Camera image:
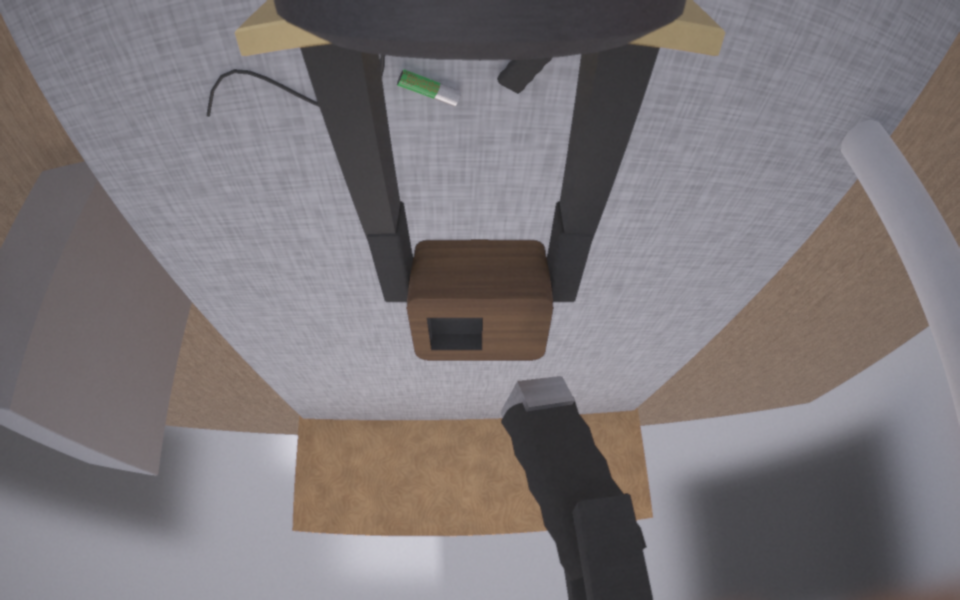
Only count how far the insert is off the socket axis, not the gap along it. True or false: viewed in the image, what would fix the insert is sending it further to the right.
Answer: False
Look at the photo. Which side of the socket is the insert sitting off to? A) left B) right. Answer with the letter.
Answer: B
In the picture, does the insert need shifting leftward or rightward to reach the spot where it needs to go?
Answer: It needs shifting leftward.
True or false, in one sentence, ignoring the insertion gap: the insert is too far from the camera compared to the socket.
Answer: True, it is too far from the camera.
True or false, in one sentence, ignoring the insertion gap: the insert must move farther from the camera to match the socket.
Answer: False, it must not move farther from the camera.
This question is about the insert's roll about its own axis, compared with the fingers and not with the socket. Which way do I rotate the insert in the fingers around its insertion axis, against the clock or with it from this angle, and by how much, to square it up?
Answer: Against the clock, 17°
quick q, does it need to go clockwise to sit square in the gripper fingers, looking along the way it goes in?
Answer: no
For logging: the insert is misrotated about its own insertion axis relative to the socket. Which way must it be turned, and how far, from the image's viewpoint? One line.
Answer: counterclockwise 17 degrees
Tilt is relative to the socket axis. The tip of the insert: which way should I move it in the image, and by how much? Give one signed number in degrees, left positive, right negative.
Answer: -18°
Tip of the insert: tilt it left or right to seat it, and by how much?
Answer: Right by 18°
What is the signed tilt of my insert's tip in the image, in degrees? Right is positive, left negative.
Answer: -18°
